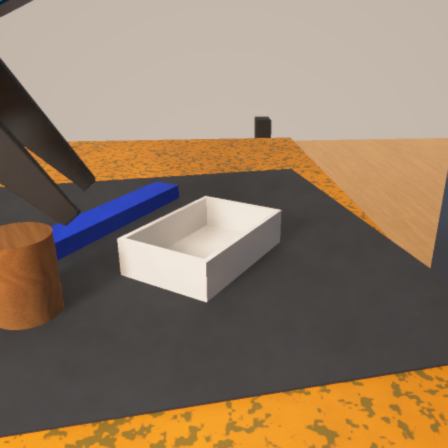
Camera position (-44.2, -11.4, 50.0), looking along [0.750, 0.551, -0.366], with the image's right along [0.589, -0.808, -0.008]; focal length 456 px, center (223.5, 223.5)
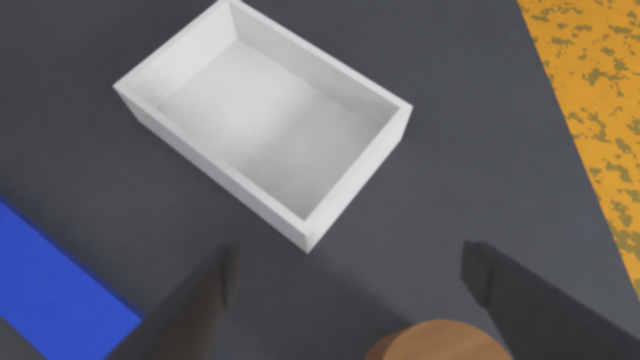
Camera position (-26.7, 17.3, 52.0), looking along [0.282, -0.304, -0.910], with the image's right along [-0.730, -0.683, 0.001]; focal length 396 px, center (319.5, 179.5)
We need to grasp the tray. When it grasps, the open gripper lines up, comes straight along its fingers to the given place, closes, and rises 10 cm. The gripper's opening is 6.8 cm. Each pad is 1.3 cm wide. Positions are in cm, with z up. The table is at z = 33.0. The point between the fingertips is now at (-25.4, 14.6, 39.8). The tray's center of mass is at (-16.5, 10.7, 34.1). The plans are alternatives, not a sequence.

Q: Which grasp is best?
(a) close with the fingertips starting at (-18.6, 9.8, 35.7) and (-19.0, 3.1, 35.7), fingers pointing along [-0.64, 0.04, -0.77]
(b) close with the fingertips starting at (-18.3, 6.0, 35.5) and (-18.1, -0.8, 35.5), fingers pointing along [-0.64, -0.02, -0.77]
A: (a)

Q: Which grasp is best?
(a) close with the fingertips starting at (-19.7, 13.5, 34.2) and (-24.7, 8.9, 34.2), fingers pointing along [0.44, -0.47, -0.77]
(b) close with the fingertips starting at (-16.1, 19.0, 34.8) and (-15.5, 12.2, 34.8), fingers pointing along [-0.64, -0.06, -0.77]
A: (b)

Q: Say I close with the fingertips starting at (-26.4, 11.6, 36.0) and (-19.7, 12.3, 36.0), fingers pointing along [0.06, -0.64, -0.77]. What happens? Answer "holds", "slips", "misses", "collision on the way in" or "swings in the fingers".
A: holds
